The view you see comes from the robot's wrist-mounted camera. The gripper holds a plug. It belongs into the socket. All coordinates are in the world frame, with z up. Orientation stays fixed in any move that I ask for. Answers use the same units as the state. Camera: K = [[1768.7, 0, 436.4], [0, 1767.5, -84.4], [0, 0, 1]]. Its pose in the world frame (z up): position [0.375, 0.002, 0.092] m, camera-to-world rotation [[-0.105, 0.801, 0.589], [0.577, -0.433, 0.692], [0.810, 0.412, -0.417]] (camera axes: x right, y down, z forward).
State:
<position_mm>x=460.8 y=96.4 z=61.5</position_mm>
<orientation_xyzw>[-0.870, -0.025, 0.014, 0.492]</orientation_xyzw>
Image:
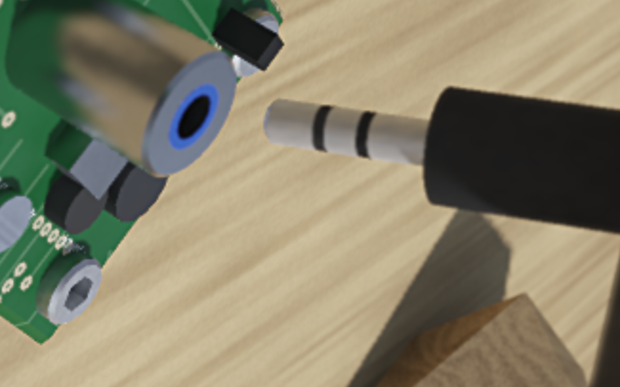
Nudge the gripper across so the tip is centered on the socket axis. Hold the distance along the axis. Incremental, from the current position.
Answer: x=2.1 y=-1.9 z=0.0

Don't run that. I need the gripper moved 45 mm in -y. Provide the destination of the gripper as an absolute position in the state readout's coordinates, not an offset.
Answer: x=460.8 y=51.4 z=61.5
